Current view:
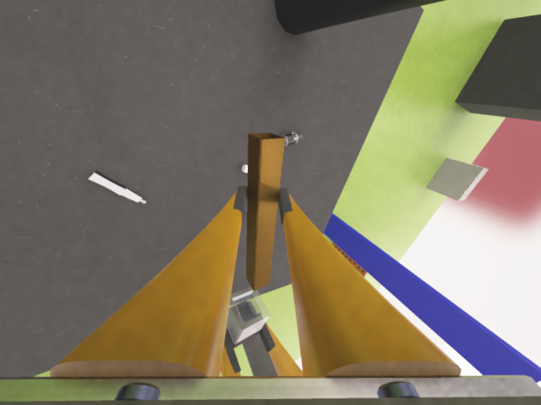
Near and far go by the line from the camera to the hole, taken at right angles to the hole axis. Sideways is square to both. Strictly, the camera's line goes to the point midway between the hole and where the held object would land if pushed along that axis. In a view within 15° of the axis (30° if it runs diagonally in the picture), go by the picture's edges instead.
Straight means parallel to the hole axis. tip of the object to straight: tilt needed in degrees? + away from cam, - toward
-6°
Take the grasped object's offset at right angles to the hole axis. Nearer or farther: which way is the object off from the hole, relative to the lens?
Farther
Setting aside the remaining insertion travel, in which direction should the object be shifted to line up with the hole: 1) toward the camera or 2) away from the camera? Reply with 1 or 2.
1
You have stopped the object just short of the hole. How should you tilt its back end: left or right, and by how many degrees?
Right, 15°
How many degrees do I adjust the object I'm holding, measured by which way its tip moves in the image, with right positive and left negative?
-15°
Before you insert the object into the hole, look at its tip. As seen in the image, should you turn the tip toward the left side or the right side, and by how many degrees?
The left side, 15 degrees
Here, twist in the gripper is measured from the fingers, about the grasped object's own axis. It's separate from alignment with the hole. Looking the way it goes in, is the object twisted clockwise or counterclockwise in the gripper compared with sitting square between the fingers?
It's twisted counterclockwise in the gripper.
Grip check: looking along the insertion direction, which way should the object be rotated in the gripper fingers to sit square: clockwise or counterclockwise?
Clockwise
